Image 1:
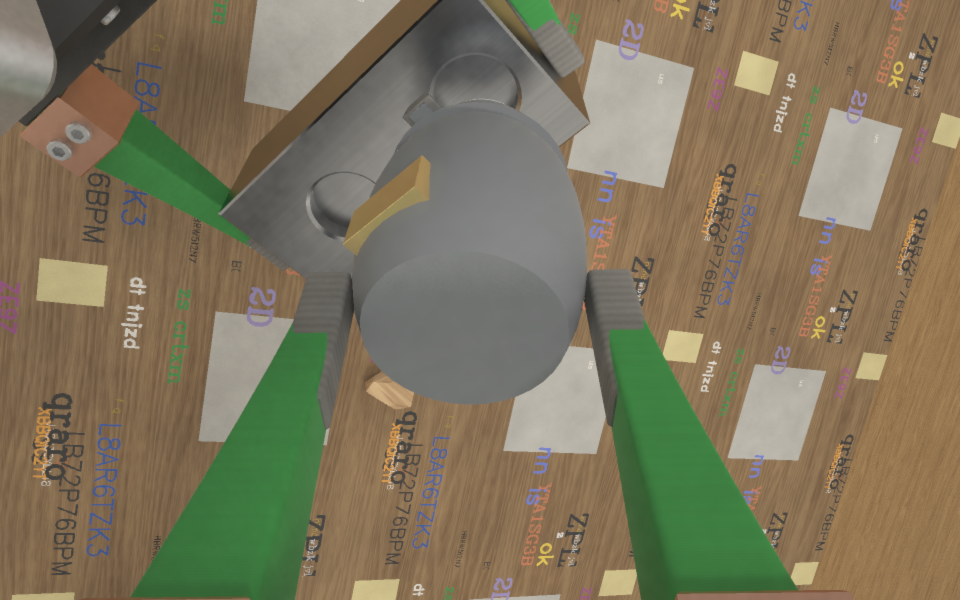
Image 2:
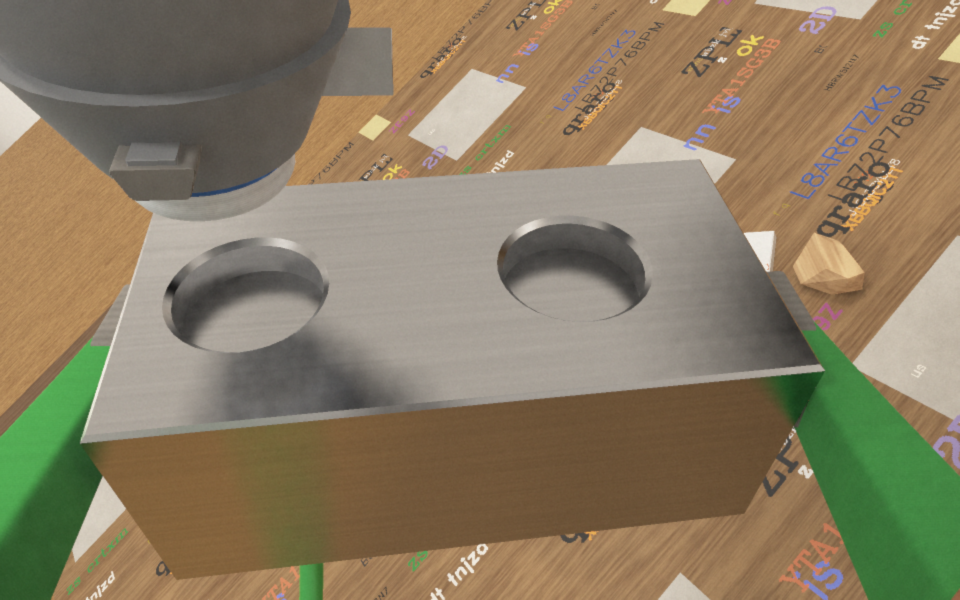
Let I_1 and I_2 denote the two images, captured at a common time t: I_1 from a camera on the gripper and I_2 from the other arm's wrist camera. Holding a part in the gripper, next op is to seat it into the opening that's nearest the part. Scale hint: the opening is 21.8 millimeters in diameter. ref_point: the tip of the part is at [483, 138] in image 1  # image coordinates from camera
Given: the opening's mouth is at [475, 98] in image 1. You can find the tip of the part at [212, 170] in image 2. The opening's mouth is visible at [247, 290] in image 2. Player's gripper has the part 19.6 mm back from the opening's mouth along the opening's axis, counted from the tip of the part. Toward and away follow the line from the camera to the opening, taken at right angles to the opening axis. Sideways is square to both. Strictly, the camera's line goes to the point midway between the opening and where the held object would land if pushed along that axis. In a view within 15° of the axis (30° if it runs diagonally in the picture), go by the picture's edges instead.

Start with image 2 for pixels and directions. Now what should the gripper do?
Tilt the part's tail end 3° left and 2° to the far side, pivoting on its tip. Shift the part 2.3 mm to the near side. Then push it straight in.
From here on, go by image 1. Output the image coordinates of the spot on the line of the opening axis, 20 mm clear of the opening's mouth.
[475, 133]
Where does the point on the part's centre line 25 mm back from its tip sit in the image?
[477, 195]
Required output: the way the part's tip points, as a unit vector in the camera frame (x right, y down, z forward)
[0.05, -0.64, 0.77]
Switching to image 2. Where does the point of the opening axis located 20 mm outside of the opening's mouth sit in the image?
[211, 178]
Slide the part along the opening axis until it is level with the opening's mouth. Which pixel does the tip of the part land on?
[246, 279]
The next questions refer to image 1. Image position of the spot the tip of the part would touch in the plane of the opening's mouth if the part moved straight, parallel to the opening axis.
[482, 103]
